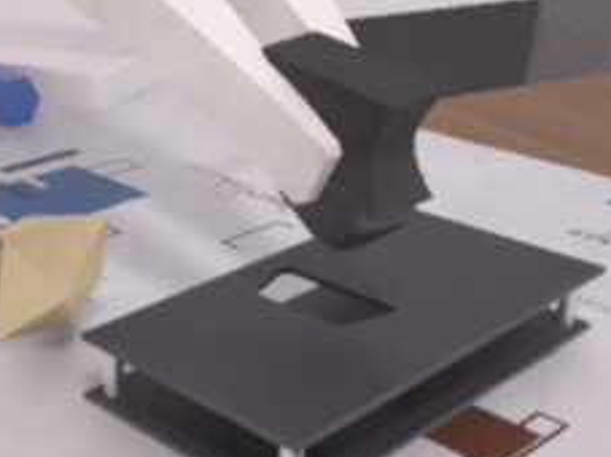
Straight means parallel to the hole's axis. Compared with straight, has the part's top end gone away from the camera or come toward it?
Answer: Toward
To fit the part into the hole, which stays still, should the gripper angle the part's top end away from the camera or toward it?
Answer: Angle the top end 8.5 degrees away from the camera.
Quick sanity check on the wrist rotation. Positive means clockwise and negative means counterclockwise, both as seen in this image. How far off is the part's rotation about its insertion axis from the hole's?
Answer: 7.9°
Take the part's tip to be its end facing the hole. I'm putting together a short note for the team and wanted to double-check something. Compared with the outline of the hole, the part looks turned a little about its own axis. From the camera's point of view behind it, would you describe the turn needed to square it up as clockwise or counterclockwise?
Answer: Counterclockwise
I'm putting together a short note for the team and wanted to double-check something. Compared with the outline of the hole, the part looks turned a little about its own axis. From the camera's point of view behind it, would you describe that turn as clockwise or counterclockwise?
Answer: Clockwise
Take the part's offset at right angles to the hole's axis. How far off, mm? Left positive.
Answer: -2.5 mm
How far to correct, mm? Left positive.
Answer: 2.5 mm
